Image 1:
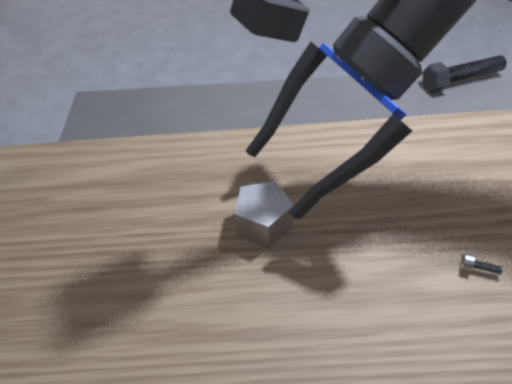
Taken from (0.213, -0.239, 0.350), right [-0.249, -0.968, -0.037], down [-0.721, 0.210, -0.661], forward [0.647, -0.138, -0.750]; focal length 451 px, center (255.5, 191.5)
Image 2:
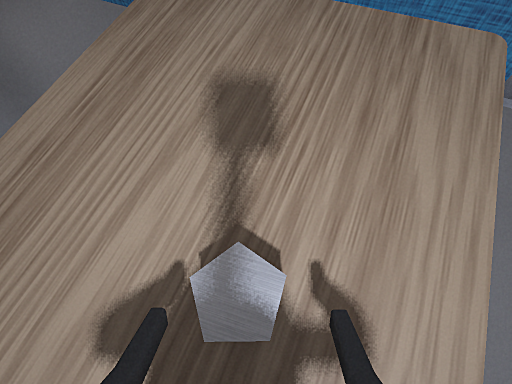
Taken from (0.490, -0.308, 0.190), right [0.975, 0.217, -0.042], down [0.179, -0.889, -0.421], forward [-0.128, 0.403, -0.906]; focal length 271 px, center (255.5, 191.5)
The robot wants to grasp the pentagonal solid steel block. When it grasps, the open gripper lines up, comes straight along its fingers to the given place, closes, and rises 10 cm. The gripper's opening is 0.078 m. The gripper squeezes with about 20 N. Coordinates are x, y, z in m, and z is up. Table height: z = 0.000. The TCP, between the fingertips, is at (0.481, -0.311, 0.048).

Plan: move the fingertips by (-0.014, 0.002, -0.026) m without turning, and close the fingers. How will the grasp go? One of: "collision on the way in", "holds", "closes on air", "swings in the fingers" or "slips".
holds

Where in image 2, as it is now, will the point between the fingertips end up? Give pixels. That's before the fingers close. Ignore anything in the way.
(228, 308)

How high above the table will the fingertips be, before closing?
0.022 m
